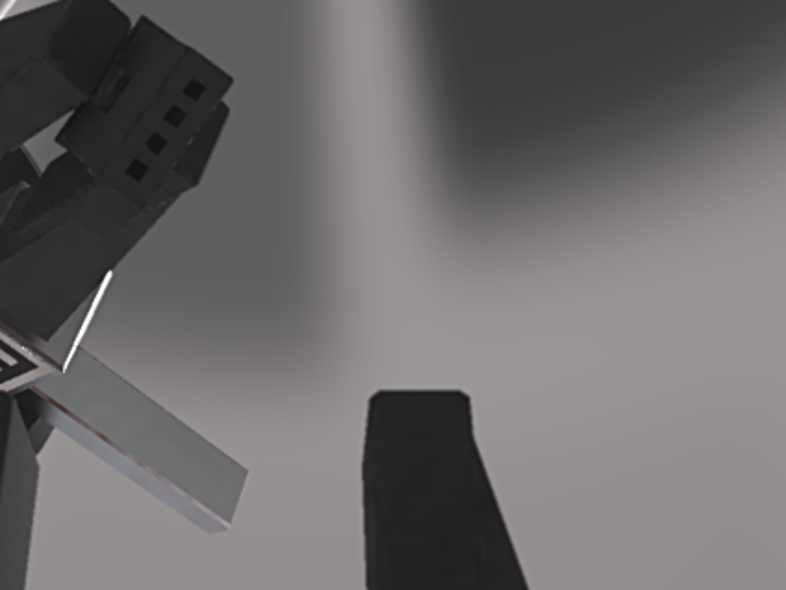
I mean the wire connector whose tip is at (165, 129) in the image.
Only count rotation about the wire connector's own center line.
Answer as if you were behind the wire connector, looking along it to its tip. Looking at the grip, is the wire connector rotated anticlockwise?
no
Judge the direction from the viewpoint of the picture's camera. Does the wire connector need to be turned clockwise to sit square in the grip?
yes
